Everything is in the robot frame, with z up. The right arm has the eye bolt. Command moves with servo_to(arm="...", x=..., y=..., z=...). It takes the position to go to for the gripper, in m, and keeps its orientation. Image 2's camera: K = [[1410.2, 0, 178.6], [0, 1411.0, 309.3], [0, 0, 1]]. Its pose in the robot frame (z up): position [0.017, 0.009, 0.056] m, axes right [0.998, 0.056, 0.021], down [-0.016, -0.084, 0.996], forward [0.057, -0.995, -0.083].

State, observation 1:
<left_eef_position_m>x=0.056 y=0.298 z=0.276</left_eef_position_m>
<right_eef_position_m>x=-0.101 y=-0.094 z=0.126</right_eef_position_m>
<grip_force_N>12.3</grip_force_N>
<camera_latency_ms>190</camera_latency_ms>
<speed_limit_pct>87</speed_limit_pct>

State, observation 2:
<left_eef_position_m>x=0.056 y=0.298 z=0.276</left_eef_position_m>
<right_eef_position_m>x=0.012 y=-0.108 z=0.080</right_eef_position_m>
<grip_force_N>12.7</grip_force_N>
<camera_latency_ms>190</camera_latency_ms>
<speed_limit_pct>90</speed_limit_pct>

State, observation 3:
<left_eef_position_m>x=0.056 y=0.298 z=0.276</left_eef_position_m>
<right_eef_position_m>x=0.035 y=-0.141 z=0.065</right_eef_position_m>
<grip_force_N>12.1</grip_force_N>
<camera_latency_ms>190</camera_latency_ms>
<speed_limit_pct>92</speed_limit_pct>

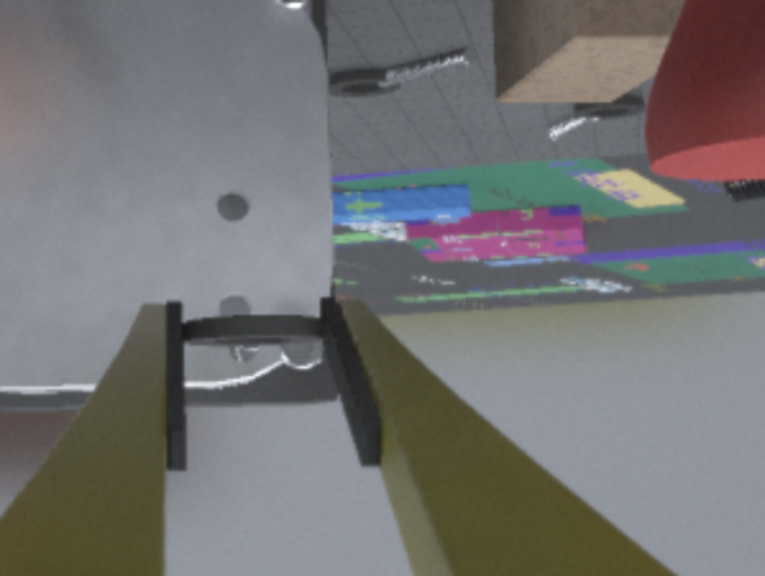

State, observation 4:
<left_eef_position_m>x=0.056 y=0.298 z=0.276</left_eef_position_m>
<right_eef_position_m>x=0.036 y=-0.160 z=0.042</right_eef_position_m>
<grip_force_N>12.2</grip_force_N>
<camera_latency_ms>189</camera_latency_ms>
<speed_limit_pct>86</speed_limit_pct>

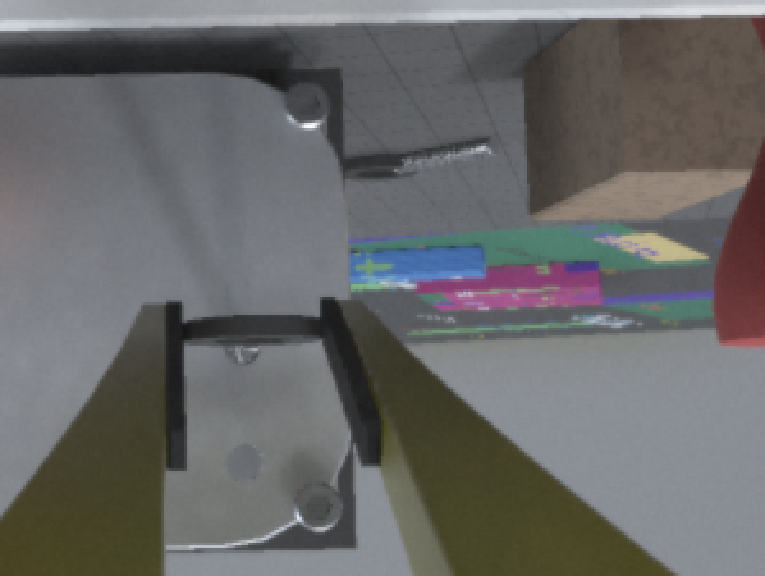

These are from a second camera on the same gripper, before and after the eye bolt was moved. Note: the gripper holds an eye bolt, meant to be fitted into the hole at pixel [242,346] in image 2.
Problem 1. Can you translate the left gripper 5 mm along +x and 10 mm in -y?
servo_to(arm="left", x=0.061, y=0.288, z=0.276)
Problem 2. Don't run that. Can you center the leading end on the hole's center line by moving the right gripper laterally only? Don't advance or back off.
servo_to(arm="right", x=0.036, y=-0.160, z=0.042)
